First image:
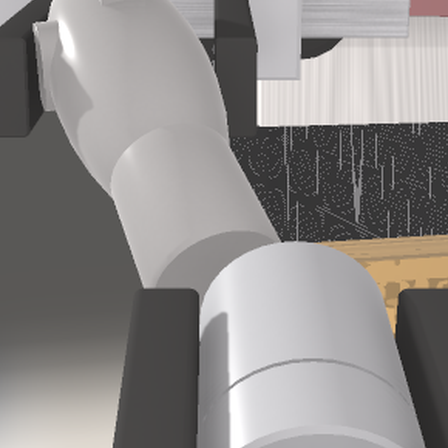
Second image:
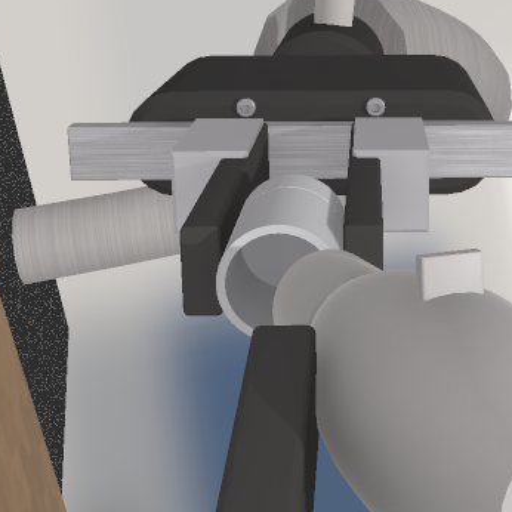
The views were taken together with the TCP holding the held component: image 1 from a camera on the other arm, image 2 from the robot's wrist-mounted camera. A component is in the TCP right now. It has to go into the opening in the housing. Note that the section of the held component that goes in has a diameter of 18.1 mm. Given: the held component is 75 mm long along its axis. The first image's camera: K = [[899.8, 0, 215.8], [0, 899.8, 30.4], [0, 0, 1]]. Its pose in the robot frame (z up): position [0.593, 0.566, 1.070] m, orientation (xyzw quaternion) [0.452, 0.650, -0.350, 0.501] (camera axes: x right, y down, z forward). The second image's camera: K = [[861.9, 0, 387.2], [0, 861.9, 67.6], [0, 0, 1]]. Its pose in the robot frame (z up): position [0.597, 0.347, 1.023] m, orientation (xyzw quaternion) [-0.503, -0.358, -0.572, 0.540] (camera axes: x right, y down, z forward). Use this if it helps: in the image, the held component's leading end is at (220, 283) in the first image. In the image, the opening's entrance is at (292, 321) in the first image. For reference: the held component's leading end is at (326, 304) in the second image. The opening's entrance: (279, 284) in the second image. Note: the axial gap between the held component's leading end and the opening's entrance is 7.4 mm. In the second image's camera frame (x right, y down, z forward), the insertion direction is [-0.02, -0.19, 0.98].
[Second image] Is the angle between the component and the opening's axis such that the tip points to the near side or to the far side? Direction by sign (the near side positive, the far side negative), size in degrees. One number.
-16

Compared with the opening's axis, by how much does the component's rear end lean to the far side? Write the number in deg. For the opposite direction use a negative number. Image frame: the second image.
-16

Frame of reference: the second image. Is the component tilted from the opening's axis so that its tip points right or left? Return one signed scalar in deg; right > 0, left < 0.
-16

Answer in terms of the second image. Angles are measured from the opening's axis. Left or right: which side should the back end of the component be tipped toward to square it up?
Left

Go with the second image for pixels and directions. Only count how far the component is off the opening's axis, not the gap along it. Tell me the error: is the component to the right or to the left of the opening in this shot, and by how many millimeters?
To the right, 8.2 millimeters
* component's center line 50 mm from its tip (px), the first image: (125, 66)
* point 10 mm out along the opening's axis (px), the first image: (286, 271)
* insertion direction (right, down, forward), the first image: [0.00, 0.34, -0.94]
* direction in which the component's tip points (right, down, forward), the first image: [0.32, 0.51, -0.80]
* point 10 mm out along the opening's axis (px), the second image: (273, 312)
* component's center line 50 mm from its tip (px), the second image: (452, 410)
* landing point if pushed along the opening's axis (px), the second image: (328, 284)
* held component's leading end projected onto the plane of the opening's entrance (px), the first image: (220, 321)

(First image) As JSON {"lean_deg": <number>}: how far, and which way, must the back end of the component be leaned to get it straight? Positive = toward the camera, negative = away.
{"lean_deg": -14}

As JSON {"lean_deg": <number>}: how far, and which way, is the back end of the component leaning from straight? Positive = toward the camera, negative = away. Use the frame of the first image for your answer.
{"lean_deg": 14}
